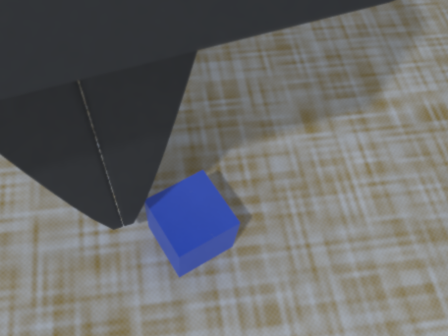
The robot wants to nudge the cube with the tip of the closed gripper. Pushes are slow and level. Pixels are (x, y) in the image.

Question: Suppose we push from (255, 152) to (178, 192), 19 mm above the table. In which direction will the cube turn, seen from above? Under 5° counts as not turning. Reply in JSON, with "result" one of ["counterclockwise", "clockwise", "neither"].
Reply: {"result": "counterclockwise"}
